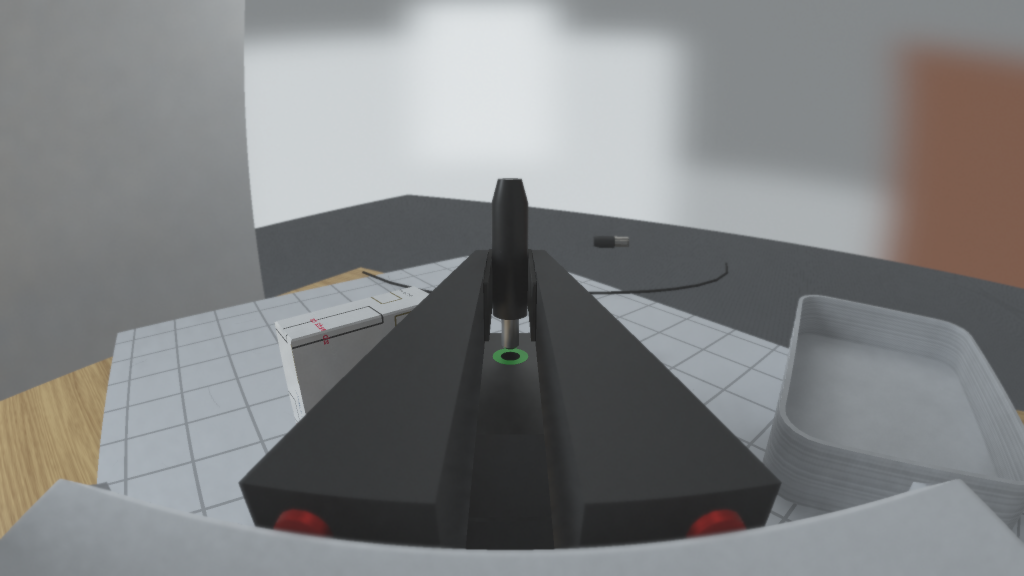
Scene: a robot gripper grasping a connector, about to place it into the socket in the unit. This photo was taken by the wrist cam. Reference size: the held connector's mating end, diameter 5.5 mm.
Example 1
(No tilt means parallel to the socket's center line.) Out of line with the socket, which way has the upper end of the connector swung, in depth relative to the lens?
Away from the lens

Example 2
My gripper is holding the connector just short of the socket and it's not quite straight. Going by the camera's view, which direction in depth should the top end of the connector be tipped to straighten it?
Toward the camera

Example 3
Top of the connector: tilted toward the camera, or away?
Away
